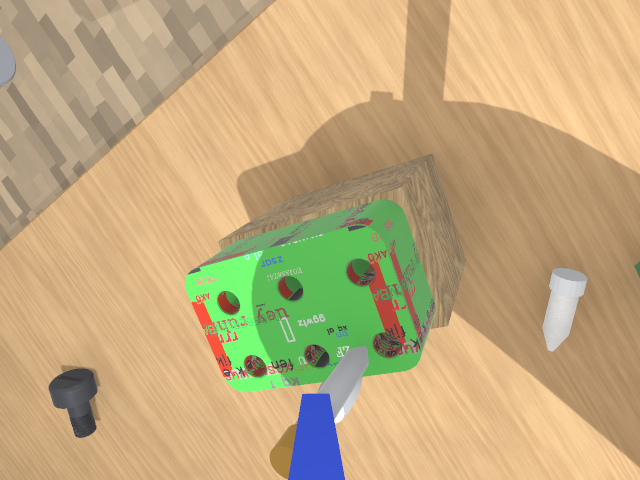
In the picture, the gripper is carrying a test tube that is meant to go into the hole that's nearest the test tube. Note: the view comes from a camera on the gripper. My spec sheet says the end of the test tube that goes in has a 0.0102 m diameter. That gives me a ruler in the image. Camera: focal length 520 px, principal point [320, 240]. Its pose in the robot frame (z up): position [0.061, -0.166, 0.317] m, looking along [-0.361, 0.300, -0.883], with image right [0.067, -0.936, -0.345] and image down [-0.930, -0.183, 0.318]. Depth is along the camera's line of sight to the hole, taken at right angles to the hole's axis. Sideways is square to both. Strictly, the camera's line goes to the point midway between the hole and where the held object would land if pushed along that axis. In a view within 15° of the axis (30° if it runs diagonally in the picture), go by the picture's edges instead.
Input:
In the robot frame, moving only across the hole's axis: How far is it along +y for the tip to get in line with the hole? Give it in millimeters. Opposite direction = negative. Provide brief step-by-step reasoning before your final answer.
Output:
Move right ≈ 7.6 mm, along [-0.29, -0.96, 0.00]
Move farther from the camera ≈ -5.0 mm, along [-0.96, 0.29, 0.00]
y: 7.6 × -0.96 + -5.0 × 0.29 = -8.7 mm
Answer: -8.7
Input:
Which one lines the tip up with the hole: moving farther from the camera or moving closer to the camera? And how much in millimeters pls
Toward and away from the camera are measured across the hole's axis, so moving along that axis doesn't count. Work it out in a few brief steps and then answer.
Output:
Tip at [364, 348], hole at [386, 346]
Gap along the axis ≈ 1.6 mm
Pushed straight in, it lands at [365, 346]
Its miss has a component of 9.9 px farther from the camera
Scale that way ≈ 2.0 px/mm
Offset = 9.9 / 2.0 = 5.0 mm
Answer: 5.0 mm closer
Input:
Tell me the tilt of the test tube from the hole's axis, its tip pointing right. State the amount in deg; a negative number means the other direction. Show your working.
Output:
Tip at [364, 348]
50 mm back along its center line: [315, 420]
If it were straight, that would be at [324, 423]
The difference has a component of 8.6 px left
At about 3.01 px/mm, that's 8.6 / 3.01 = 2.9 mm
Its back end leans asin(2.9 / 50) = 3° that way, so its tip points right
Answer: 3
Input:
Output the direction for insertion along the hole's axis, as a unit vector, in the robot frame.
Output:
[0.00, 0.00, -1.00]
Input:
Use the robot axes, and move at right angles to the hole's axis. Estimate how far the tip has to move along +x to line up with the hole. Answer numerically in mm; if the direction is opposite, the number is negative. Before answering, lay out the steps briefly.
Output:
Move right ≈ 7.6 mm, along [-0.29, -0.96, 0.00]
Move farther from the camera ≈ -5.0 mm, along [-0.96, 0.29, 0.00]
x: 7.6 × -0.29 + -5.0 × -0.96 = 2.6 mm
Answer: 2.6
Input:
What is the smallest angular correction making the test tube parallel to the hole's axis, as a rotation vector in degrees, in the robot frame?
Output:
[3, 0, 0]
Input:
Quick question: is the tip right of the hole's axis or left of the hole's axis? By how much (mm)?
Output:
7.6 mm left
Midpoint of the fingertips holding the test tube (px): [316, 423]
